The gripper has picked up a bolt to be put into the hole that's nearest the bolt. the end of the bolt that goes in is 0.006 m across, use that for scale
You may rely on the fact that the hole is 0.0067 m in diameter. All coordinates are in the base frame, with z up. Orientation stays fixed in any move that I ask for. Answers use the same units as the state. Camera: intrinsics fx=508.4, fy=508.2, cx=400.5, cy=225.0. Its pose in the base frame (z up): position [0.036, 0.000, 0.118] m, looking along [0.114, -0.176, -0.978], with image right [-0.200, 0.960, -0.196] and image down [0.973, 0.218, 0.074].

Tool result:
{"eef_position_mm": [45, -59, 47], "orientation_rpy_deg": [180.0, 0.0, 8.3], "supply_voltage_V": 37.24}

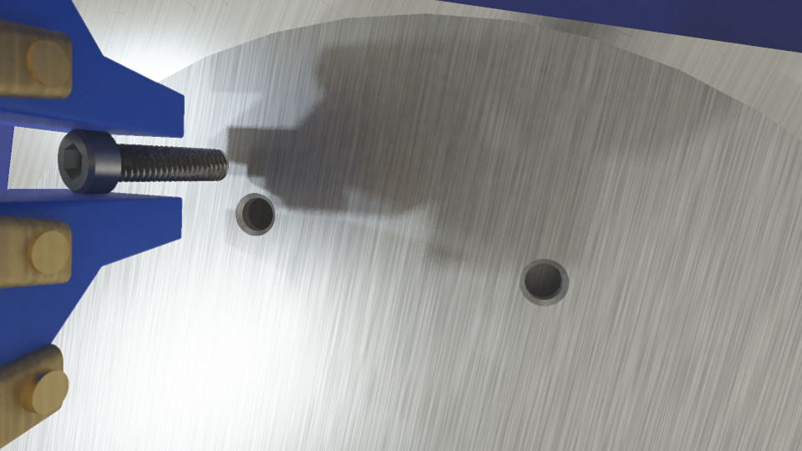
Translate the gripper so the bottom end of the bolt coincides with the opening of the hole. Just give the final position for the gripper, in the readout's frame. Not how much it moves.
[54, -54, 40]
